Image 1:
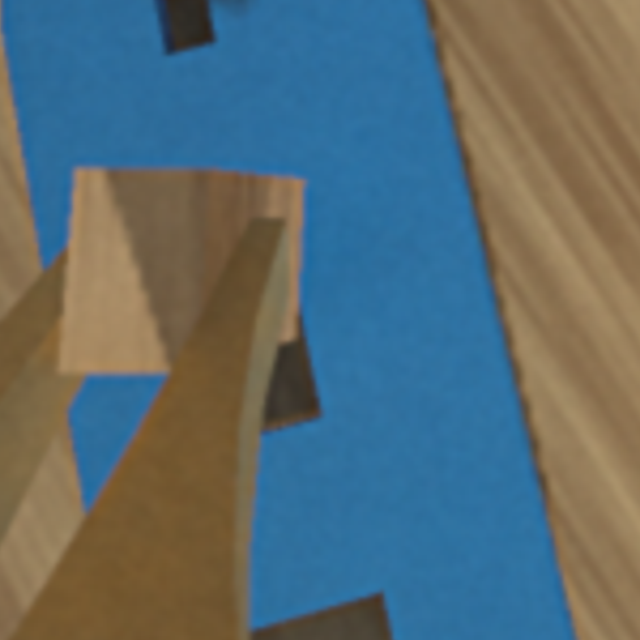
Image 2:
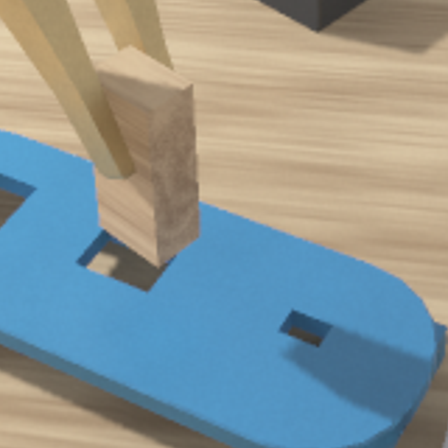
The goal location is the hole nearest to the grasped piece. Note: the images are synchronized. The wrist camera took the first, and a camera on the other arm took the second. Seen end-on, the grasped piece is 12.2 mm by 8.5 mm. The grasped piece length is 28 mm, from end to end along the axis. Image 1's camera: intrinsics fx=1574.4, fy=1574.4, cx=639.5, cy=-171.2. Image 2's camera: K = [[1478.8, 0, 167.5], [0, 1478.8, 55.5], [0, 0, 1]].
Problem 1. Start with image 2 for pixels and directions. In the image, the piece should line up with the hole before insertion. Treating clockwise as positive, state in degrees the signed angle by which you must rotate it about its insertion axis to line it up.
-15.2°
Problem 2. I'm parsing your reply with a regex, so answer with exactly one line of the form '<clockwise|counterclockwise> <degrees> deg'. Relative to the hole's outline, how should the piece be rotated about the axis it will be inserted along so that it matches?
counterclockwise 15.2 deg
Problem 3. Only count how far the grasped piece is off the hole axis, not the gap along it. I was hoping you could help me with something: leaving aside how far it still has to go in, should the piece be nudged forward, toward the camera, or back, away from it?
back
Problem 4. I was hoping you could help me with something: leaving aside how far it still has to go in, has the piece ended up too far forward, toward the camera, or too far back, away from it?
forward
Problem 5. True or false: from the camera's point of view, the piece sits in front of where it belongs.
True
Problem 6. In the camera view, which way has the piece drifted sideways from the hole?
To the right
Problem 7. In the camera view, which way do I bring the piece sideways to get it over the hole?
To the left
